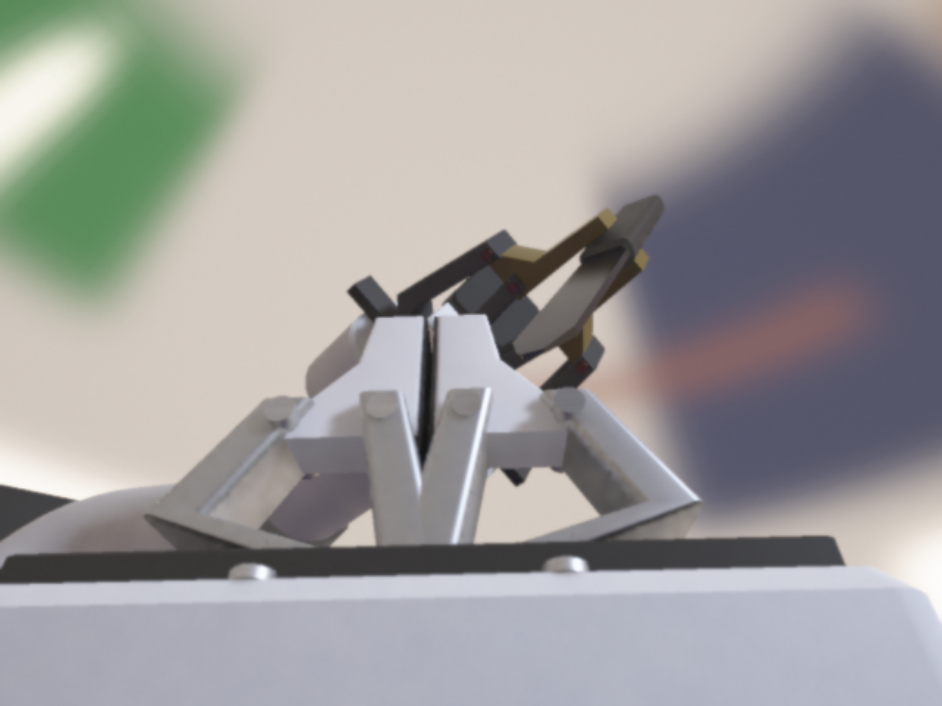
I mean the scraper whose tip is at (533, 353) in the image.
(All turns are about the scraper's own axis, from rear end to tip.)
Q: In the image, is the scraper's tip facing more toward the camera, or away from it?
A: Toward
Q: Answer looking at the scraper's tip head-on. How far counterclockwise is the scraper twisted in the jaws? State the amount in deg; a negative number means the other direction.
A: -19
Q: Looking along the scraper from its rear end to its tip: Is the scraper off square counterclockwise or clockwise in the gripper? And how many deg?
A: 19 degrees counterclockwise
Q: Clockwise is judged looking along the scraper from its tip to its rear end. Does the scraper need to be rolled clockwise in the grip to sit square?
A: No
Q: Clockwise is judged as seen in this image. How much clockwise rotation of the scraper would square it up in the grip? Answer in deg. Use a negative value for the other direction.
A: -19
